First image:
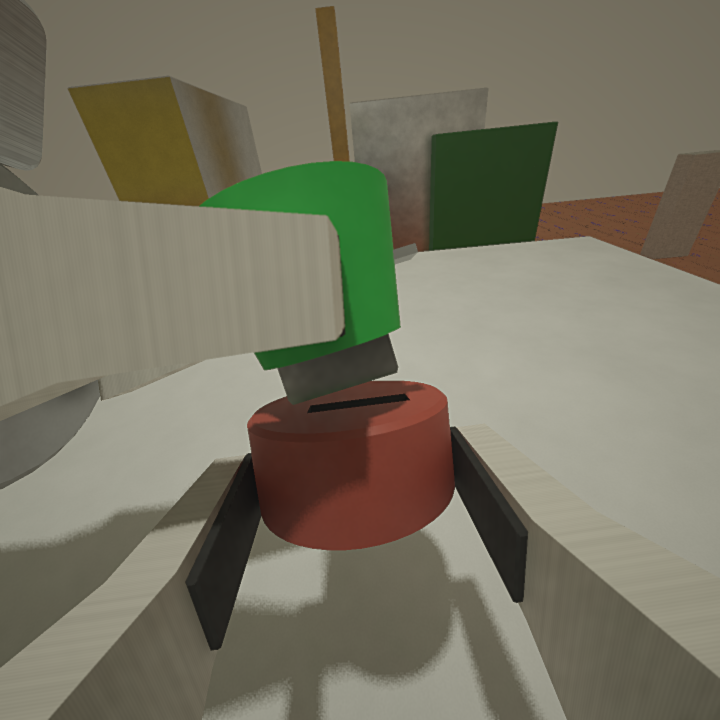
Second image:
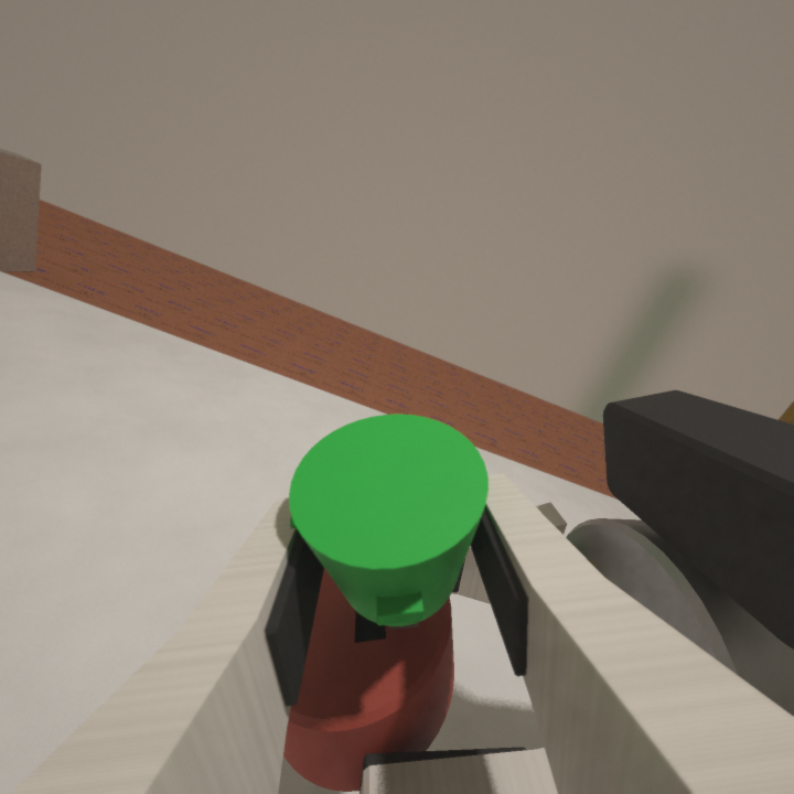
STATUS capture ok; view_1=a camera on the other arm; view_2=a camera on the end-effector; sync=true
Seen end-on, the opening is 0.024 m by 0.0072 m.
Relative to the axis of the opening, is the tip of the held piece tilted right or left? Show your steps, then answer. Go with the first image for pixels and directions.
Tip at (345, 385)
10 mm back along its center line: (331, 340)
If it were straight, that would be at (339, 339)
The difference has a component of 8.8 px left
At about 4.81 px/mm, that's 8.8 / 4.81 = 1.8 mm
Its rear end leans asin(1.8 / 10) = 10° that way, so its tip points right
So: right
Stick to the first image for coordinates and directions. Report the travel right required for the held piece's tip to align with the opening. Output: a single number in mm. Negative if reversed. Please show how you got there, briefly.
Tip at (345, 385), opening at (358, 402)
Gap along the axis ≈ 6.1 mm
Pushed straight in, it lands at (349, 413)
Its miss has a component of 10.7 px left
Scale that way ≈ 4.41 px/mm
Offset = 10.7 / 4.41 = 2.4 mm
So: 2.4
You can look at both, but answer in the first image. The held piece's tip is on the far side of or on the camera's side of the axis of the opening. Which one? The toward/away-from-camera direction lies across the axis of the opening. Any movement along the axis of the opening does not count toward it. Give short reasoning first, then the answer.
The first image: tip at (345, 385), opening at (358, 402)
The second image: tip at (400, 579), opening at (370, 594)
Let g be the gap along the axis, d the offset away from the first image's camera, and s the offset to the right in the first image
s ≈ -2.4 mm
In the first image it looks 3.9 mm out along the axis: 0.97 g + 0.25 d = 3.9
In the second image it looks 7.9 mm across the axis (right is positive): -0.99 d + 0.13 s = 7.9
Solving: g = 6.2 mm, d = -8.3 mm
So: camera's side
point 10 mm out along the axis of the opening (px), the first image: (353, 361)
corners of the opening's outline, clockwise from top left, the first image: (310, 405), (405, 393), (410, 400), (306, 413)
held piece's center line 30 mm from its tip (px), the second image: (391, 493)
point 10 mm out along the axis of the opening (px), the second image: (365, 564)
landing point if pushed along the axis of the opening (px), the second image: (402, 597)
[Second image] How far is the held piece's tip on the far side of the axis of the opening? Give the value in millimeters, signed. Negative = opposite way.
-3.0
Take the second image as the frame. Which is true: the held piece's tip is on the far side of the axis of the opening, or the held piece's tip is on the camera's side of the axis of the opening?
camera's side
